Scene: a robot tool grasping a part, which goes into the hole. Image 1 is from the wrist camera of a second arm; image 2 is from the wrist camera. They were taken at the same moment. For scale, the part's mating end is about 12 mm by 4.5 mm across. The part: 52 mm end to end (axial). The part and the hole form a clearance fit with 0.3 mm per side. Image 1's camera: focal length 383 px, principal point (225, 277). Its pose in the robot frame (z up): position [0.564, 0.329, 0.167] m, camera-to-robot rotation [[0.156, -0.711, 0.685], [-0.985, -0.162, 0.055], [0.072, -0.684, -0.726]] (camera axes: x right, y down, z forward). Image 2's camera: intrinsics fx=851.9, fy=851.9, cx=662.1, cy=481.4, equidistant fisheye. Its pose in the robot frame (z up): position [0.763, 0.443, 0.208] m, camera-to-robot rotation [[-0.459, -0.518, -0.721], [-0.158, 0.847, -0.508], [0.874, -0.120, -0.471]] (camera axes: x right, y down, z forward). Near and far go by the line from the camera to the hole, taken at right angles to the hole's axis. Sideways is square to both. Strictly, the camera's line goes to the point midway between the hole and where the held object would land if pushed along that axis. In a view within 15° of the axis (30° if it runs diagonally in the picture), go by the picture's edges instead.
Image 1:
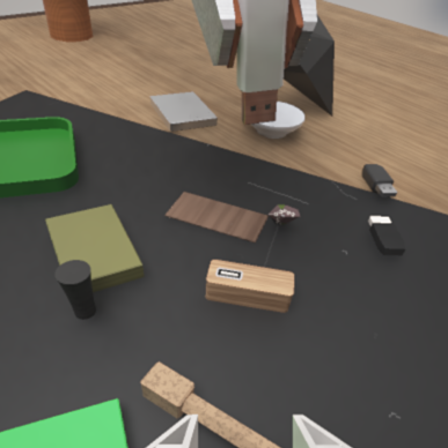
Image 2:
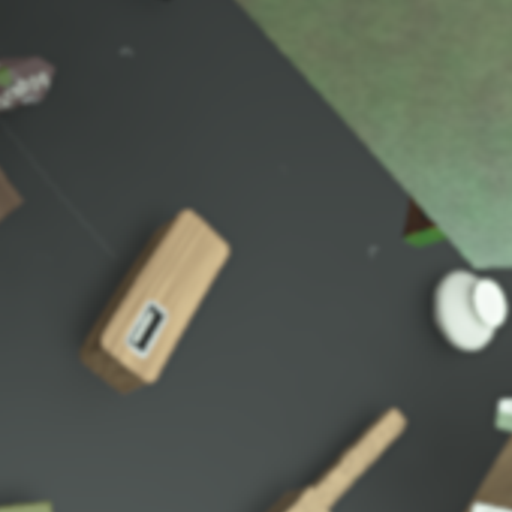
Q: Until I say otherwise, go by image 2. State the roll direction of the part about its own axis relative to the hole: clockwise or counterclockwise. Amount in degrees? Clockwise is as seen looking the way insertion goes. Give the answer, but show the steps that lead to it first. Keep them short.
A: Across its tip, its midline runs from (409, 243) to (421, 186)
Matched to the hole, that would run from (401, 236) to (428, 192)
So it's rolled about 21° counterclockwise
Final answer: counterclockwise, 21°
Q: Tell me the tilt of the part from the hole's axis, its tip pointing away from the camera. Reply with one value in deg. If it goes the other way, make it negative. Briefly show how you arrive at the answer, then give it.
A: Tip at (415, 214)
10 mm back along its center line: (453, 201)
If it were straight, that would be at (455, 197)
The difference has a component of 3.1 px toward the camera
At about 3.39 px/mm, that's 3.1 / 3.39 = 0.9 mm
Its rear end leans asin(0.9 / 10) = 5° that way, so its tip points away from the camera
Final answer: 5
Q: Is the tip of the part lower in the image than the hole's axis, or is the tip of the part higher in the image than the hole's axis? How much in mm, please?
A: lower, 3.7 mm
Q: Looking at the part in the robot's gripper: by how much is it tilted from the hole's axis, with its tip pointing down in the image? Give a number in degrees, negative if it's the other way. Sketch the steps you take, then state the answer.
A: Tip at (415, 214)
10 mm back along its center line: (453, 201)
If it were straight, that would be at (455, 197)
The difference has a component of 2.9 px down in the image
At about 5.51 px/mm, that's 2.9 / 5.51 = 0.5 mm
Its rear end leans asin(0.5 / 10) = 3° that way, so its tip points up in the image
Final answer: -3
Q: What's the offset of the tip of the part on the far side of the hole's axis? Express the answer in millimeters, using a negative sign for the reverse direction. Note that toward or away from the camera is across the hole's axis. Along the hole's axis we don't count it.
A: 7.3
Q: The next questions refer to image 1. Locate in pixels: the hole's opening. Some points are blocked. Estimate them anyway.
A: (229, 273)
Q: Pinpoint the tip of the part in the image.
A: (258, 120)
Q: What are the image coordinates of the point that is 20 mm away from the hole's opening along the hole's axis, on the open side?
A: (232, 246)
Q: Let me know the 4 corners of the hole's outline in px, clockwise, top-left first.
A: (218, 268), (241, 272), (240, 278), (217, 275)
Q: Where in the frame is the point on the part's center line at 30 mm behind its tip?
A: (261, 26)
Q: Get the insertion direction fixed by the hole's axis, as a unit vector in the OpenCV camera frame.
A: [-0.07, 0.68, 0.73]
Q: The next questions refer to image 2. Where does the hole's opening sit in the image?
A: (147, 328)
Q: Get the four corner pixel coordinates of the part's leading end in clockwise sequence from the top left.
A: (412, 181), (429, 190), (418, 247), (400, 238)
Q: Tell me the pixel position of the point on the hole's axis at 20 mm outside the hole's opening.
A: (185, 306)
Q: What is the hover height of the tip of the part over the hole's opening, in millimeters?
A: 89.6 mm
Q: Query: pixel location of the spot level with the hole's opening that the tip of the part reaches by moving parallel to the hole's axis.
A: (173, 329)
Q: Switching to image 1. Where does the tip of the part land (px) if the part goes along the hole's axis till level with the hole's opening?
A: (236, 283)
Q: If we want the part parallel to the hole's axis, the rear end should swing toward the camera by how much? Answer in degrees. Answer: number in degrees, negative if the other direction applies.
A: 0
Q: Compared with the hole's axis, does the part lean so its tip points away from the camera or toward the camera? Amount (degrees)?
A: 0°
